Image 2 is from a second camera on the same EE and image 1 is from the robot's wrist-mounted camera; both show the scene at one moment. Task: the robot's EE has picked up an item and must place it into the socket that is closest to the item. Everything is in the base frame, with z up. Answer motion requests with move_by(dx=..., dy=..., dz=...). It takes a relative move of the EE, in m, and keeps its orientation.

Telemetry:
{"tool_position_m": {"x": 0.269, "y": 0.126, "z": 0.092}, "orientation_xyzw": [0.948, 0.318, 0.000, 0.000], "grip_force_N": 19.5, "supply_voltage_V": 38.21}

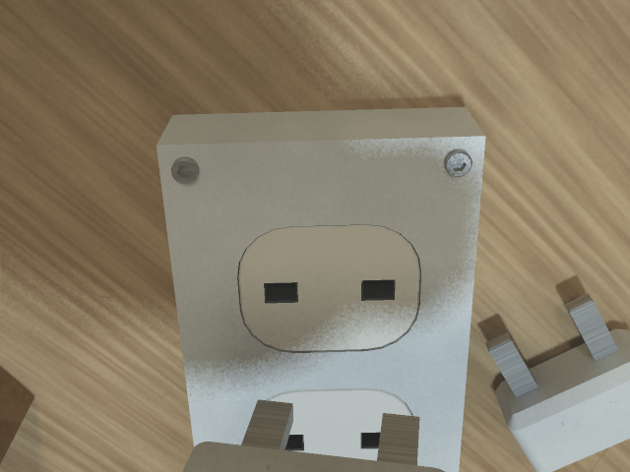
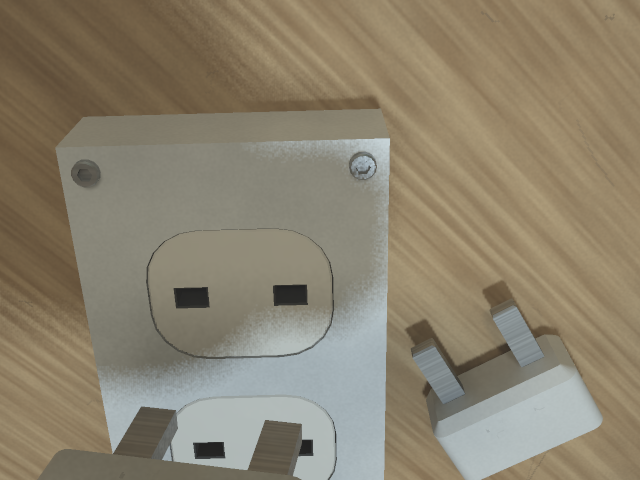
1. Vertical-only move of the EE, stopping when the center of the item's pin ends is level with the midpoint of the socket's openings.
move_by(dx=0.000, dy=0.000, dz=-0.043)
